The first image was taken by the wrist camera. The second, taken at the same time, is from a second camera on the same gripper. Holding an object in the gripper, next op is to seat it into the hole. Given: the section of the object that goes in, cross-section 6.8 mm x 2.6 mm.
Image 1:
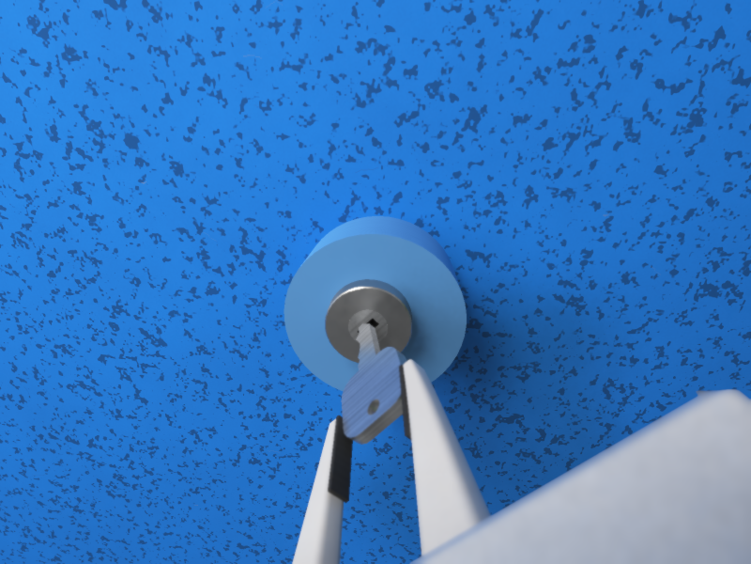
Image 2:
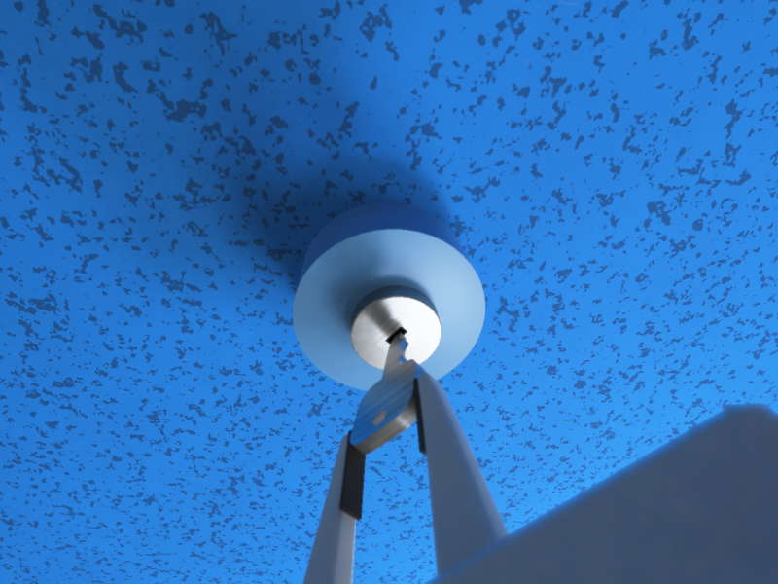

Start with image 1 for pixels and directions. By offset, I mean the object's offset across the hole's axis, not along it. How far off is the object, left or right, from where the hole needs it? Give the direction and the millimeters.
1.4 mm left
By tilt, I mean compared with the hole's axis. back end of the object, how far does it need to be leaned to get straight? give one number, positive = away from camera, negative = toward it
-2°
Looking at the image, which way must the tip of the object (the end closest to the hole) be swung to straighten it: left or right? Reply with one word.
right
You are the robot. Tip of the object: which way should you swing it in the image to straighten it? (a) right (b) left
a
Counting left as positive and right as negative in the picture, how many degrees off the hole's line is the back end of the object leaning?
-12°
